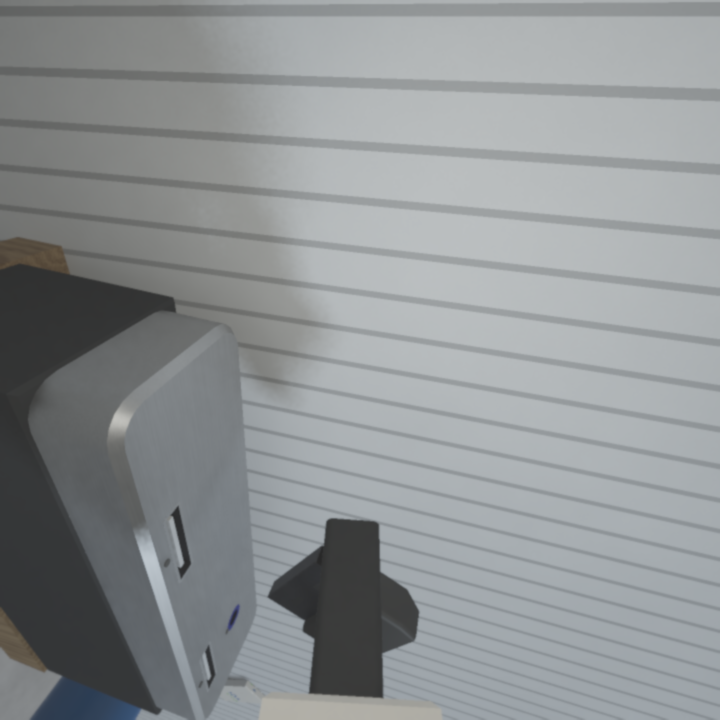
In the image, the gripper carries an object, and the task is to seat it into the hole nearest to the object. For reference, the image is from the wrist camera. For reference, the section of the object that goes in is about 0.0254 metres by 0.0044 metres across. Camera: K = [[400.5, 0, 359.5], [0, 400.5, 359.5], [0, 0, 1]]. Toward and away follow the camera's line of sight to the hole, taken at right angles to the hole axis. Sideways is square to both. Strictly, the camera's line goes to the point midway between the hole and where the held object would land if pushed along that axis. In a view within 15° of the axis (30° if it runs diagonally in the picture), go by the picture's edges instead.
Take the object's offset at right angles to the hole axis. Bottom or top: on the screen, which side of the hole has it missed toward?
top

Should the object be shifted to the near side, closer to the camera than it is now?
No

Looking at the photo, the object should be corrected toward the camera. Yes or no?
No

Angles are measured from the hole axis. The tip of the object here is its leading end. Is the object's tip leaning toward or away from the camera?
It's leaning toward the camera.

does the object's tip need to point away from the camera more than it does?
yes

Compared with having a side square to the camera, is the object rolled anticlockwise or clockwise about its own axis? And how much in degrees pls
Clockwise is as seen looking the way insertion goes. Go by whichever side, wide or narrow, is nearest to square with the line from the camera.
27° clockwise

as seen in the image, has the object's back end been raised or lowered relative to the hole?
it's been lowered.

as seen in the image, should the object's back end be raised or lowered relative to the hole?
it should be raised.

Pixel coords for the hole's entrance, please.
(179, 544)

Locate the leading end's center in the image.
(292, 572)

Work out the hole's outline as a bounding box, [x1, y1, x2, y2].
[165, 504, 191, 580]

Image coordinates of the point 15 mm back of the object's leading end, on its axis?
(343, 604)

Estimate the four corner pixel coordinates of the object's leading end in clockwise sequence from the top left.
(274, 580), (321, 544), (314, 562), (266, 597)

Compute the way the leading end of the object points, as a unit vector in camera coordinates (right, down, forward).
[-0.80, -0.59, -0.12]

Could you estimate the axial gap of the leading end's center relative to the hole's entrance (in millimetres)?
31.2

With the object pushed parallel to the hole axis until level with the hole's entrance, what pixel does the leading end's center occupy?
(177, 534)

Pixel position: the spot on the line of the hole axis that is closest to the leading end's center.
(292, 581)
